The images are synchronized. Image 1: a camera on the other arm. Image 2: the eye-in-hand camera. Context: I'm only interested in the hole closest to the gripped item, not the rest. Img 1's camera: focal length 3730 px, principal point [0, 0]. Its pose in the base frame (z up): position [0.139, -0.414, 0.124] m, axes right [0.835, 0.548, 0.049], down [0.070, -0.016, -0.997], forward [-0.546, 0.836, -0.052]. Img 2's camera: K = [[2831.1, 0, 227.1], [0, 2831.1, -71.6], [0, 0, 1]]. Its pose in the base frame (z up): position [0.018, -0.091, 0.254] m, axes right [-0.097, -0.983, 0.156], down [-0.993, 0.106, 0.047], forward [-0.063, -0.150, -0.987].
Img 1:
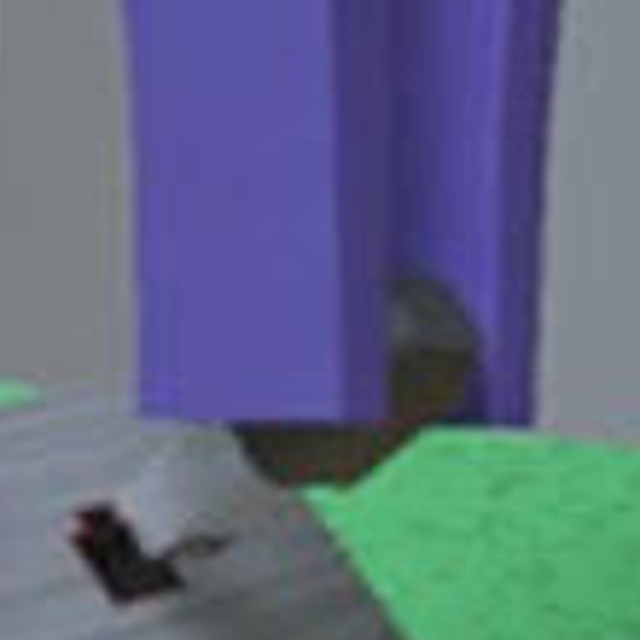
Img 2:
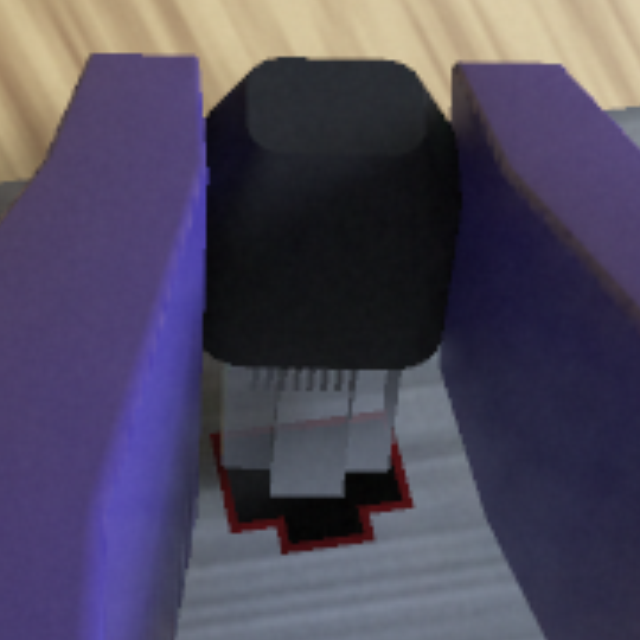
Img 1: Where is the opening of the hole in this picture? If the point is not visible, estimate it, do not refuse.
[127, 561]
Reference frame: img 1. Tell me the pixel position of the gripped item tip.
[169, 528]
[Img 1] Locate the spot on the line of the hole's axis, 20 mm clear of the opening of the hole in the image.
[273, 431]
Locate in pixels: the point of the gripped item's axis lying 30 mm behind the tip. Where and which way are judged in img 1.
[400, 340]
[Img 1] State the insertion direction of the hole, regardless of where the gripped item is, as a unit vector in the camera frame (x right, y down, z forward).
[-0.63, 0.65, 0.43]
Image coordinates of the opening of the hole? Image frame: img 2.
[310, 470]
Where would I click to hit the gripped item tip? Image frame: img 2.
[303, 432]
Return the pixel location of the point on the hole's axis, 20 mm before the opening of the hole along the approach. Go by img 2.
[329, 309]
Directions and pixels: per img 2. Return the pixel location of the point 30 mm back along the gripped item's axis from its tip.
[330, 154]
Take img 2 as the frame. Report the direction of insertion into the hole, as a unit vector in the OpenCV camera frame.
[-0.04, 0.68, 0.73]
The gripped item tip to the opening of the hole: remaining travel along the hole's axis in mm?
5.1 mm
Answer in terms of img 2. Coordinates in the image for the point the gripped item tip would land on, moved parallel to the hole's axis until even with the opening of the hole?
[299, 471]
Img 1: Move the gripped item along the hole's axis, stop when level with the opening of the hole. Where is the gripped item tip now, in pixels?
[132, 561]
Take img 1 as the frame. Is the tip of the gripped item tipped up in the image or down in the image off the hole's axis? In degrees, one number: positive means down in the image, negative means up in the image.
-2
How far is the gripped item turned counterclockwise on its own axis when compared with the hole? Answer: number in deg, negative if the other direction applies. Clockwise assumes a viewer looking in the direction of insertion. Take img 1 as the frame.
-10
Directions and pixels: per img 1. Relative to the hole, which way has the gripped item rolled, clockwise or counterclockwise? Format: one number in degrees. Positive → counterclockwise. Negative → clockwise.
-10
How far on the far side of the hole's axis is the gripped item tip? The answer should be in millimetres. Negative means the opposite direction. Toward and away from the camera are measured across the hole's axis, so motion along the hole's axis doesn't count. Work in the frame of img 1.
+0.8
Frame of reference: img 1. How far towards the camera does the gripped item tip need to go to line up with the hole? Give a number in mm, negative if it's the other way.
+0.8
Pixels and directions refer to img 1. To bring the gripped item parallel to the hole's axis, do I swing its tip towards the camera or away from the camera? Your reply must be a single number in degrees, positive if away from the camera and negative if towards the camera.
-1
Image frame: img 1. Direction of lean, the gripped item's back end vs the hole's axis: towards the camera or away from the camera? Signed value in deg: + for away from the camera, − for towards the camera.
-1
